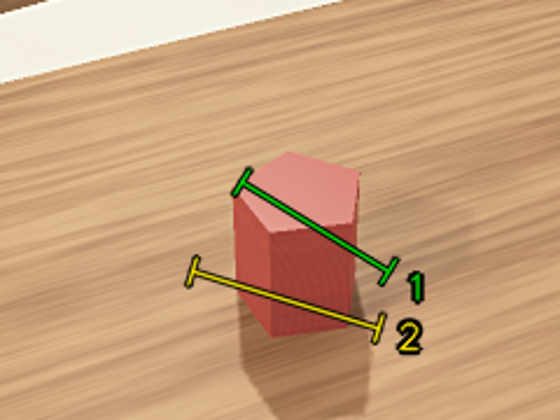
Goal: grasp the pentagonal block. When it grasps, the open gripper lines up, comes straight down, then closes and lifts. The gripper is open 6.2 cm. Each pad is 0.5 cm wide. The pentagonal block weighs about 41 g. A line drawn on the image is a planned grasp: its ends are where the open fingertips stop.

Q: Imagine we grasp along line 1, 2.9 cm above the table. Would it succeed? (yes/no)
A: yes
